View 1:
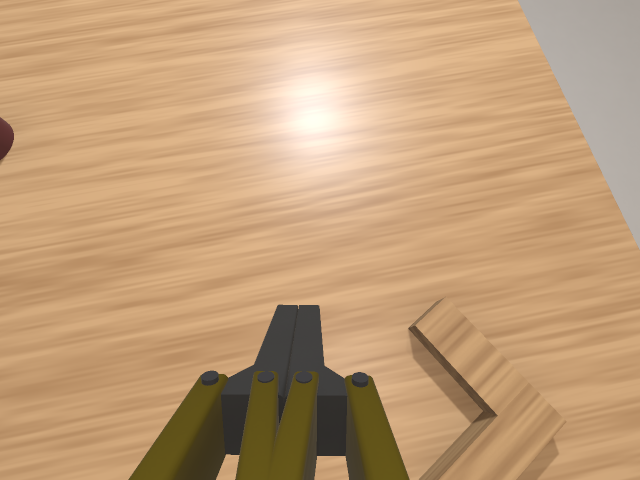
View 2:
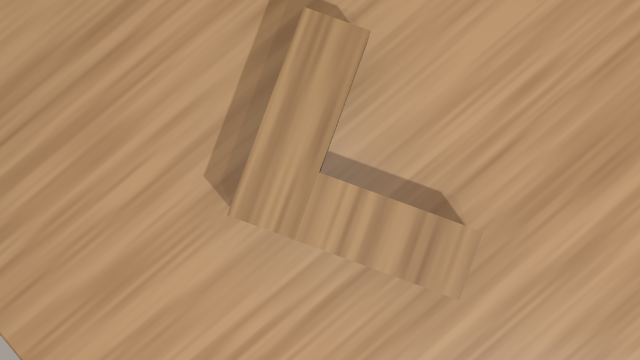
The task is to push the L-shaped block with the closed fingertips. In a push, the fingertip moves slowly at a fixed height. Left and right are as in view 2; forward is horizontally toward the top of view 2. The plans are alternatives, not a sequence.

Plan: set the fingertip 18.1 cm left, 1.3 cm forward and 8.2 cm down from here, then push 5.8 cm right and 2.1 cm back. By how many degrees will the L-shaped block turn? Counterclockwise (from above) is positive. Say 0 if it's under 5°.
0

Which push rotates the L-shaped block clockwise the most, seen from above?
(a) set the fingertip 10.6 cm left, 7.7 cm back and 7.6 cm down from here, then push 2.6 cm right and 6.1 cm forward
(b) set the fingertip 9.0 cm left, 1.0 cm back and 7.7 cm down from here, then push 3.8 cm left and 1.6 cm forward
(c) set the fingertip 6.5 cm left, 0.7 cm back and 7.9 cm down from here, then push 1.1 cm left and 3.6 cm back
(c)

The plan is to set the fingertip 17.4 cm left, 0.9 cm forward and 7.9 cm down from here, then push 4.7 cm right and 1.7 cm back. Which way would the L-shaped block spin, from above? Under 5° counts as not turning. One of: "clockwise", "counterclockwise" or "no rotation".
no rotation

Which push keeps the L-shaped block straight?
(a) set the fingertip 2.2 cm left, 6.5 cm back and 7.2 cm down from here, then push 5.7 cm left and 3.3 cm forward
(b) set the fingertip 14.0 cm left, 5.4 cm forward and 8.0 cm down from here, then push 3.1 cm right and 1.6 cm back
(a)

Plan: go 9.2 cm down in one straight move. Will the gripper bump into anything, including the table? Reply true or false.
true

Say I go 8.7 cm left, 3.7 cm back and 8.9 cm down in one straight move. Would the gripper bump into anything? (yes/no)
yes
